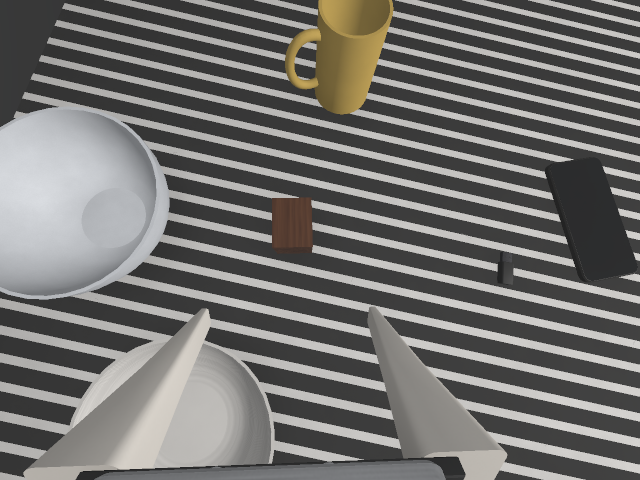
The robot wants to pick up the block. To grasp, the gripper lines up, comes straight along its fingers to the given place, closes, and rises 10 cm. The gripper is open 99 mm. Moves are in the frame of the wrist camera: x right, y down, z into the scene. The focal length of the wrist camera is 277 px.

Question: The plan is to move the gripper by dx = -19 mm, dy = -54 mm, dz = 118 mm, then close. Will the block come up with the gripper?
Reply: Yes

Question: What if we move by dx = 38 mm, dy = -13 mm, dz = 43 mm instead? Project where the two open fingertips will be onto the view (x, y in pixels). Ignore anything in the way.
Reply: (280, 283) and (407, 283)

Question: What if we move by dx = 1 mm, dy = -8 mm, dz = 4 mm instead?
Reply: (213, 302) and (369, 300)

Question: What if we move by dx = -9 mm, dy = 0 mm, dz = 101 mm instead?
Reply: (241, 287) and (342, 287)

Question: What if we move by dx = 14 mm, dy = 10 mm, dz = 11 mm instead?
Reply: (237, 326) and (385, 323)

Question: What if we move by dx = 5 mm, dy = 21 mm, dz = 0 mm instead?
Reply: (217, 350) and (376, 347)

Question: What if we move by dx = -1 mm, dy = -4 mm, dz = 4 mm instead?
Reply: (210, 308) and (365, 306)
